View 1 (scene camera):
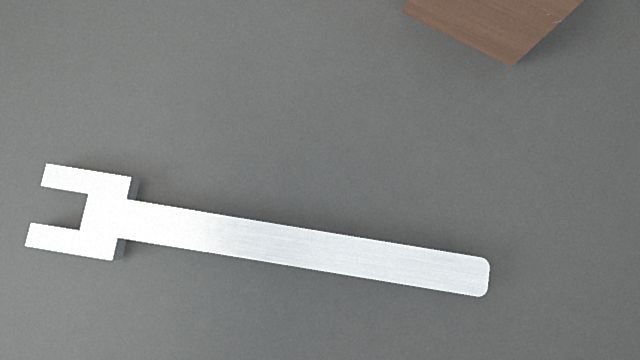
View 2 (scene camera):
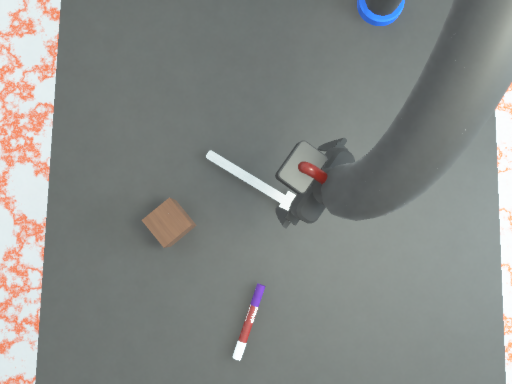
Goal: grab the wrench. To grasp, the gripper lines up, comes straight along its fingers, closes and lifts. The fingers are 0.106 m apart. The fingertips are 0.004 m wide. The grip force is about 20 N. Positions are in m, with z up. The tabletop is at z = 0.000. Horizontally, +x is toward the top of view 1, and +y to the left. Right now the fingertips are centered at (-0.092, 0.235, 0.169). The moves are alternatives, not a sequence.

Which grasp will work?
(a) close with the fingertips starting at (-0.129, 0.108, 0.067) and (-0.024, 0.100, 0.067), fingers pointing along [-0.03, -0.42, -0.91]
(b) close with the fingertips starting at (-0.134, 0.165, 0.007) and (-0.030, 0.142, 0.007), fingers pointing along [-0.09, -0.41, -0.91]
(b)
